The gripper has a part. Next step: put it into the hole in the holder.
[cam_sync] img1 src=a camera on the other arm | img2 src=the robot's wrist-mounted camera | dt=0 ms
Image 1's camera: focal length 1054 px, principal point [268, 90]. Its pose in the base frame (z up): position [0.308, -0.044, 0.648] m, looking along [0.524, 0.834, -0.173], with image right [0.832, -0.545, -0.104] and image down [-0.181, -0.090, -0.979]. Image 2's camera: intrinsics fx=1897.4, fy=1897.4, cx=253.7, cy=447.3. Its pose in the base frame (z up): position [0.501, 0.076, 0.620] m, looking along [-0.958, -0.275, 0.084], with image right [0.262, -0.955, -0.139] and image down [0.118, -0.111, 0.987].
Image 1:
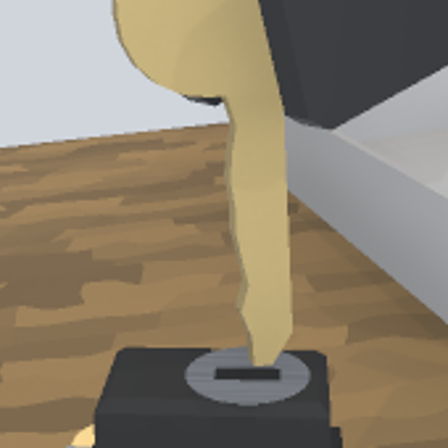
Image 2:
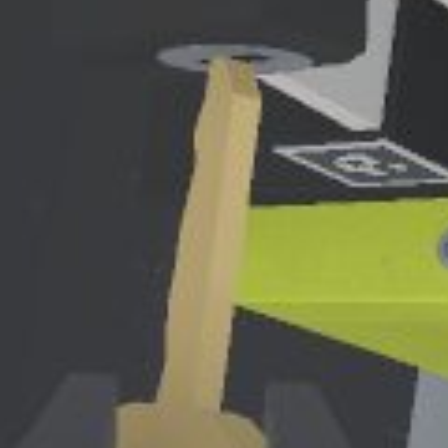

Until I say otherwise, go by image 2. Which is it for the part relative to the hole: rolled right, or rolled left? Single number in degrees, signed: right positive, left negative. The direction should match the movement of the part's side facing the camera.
-17

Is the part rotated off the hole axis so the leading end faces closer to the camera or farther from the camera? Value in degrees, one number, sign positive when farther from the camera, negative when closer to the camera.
1

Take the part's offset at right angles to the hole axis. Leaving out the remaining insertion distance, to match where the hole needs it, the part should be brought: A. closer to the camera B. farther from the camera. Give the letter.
B

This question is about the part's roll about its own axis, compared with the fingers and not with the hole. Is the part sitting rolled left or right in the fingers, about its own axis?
Right

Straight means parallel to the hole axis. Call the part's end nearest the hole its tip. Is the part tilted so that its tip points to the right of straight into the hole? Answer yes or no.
yes

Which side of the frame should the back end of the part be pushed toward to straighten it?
Right
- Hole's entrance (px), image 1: [247, 374]
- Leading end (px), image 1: [260, 361]
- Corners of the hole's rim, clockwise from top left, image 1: [215, 367], [281, 368], [280, 381], [213, 380]
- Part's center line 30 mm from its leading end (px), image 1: [247, 59]
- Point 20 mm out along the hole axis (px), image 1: [249, 176]
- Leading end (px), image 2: [231, 61]
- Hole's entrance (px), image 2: [235, 59]
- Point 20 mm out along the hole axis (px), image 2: [224, 316]
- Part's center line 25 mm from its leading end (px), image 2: [188, 383]
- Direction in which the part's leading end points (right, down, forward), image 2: [0.13, -0.99, 0.00]
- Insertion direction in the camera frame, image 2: [0.04, -1.00, -0.02]
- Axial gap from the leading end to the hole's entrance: 0.5 mm
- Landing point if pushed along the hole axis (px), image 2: [231, 54]
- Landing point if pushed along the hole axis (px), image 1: [260, 366]

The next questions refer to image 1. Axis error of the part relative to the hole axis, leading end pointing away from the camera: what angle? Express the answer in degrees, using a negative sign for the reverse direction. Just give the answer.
-5

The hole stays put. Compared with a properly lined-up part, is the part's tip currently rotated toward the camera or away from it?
The tip is rotated 5° toward the camera.
